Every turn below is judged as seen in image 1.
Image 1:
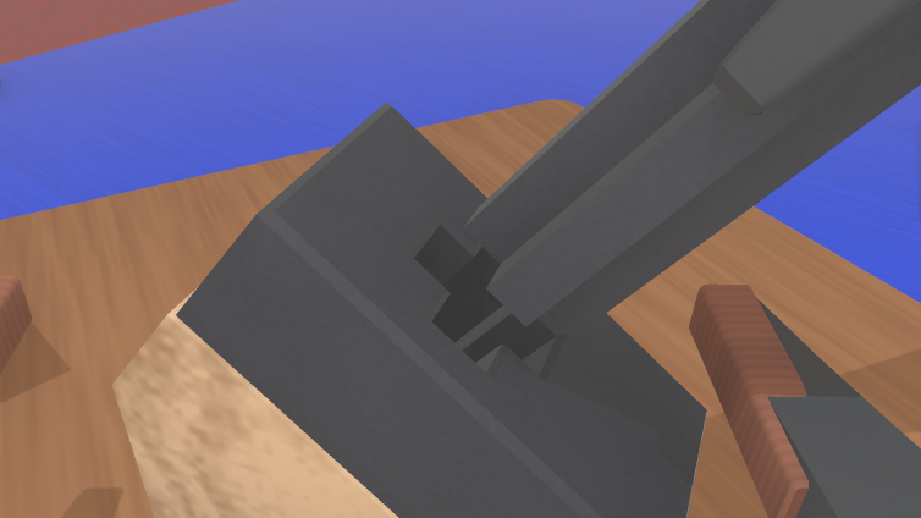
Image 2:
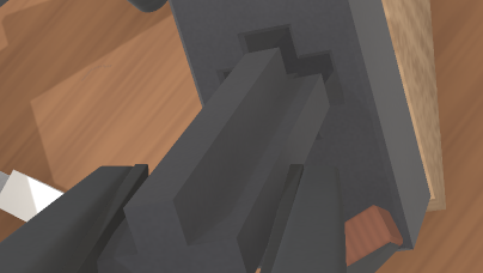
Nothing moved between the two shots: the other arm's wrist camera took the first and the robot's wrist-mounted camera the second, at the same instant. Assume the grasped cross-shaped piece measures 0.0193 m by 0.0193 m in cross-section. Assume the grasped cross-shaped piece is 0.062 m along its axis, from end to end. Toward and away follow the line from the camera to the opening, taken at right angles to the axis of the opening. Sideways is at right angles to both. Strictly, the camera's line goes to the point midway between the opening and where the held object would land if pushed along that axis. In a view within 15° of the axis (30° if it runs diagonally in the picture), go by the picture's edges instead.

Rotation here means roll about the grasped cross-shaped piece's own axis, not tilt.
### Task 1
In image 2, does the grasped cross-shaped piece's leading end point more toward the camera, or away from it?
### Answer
away
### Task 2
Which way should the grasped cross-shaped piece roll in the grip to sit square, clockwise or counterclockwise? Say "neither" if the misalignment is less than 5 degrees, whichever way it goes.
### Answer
clockwise
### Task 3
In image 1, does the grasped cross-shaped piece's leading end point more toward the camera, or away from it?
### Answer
away
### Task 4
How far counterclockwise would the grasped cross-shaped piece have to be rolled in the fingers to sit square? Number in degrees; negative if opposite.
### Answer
-13
